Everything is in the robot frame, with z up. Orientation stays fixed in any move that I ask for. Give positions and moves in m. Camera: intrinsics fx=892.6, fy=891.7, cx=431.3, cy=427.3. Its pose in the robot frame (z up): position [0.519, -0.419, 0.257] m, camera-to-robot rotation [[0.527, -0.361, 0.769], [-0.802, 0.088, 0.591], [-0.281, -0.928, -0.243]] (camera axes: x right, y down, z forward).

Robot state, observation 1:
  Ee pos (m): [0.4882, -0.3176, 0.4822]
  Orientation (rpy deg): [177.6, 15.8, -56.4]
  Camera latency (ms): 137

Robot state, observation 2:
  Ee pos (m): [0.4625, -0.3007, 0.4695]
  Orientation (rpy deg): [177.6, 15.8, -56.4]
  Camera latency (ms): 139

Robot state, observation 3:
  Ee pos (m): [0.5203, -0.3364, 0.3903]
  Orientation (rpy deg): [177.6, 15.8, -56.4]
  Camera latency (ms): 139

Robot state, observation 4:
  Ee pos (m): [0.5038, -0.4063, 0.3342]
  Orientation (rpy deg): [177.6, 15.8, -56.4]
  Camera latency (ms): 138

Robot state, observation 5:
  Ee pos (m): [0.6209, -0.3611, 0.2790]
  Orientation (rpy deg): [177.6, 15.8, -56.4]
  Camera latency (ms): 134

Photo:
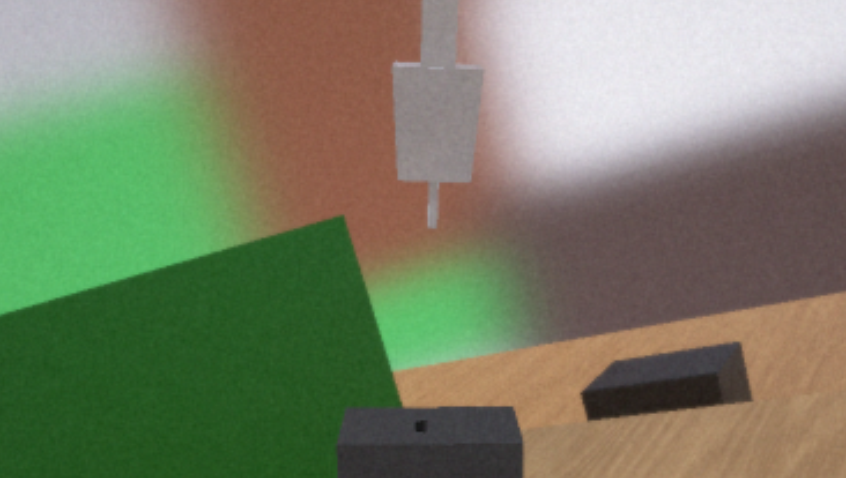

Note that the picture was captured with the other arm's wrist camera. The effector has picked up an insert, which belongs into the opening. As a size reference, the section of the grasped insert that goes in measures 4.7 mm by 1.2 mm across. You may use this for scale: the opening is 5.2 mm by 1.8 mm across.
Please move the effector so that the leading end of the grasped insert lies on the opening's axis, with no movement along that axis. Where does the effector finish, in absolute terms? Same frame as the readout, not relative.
[0.6226, -0.3578, 0.2798]
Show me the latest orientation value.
[177.6, 15.8, -56.4]
